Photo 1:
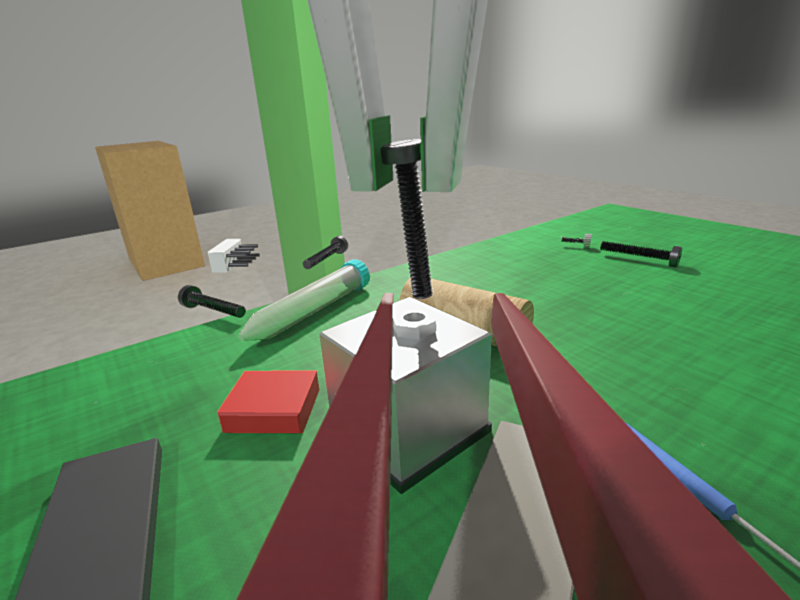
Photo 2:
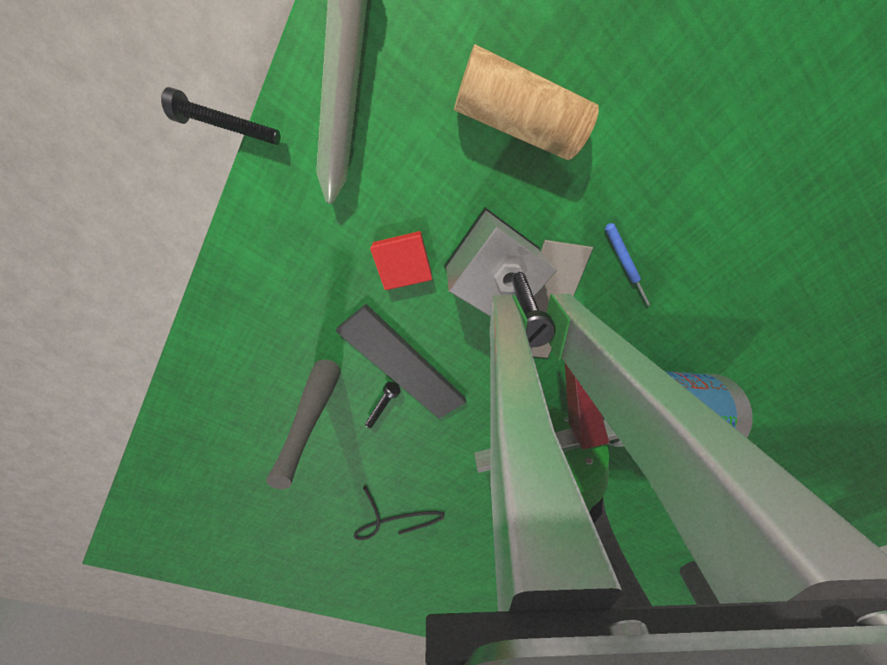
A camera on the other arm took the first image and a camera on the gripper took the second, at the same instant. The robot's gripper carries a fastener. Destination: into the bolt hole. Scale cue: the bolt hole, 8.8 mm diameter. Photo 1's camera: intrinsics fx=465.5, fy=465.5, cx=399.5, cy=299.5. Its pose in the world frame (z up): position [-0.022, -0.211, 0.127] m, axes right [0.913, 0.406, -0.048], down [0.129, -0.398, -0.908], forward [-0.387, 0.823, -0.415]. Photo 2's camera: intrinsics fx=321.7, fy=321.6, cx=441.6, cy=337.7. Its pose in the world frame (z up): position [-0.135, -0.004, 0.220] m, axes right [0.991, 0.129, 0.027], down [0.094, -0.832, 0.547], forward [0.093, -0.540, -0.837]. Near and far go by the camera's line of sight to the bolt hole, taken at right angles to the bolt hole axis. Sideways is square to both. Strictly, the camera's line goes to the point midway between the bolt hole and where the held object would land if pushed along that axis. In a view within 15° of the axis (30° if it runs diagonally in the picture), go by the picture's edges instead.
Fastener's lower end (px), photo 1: (422, 295)
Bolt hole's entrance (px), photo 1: (414, 317)
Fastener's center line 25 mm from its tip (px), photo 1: (414, 229)
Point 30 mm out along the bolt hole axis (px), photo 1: (411, 238)
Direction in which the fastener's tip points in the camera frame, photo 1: [0.14, 0.90, 0.41]
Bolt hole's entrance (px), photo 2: (510, 279)
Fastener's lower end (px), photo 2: (518, 277)
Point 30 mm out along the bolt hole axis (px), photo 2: (523, 303)
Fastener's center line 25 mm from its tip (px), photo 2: (525, 299)
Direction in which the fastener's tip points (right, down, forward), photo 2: [0.06, -0.57, 0.82]
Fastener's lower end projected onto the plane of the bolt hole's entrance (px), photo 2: (515, 272)
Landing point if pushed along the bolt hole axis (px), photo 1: (423, 312)
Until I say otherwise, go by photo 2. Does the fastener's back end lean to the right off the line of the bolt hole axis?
No
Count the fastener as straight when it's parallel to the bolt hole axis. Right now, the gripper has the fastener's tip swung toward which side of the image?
Right
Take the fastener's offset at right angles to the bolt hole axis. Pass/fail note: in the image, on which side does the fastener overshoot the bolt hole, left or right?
Right
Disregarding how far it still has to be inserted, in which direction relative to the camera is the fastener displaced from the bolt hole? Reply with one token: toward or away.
toward
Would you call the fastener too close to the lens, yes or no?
Yes
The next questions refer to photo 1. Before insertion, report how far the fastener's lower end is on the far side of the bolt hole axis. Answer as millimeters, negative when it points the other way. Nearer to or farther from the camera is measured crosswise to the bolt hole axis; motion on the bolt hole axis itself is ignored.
3.2
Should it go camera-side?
Yes.
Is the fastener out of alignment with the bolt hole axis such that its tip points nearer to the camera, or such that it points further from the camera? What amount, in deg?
0 degrees
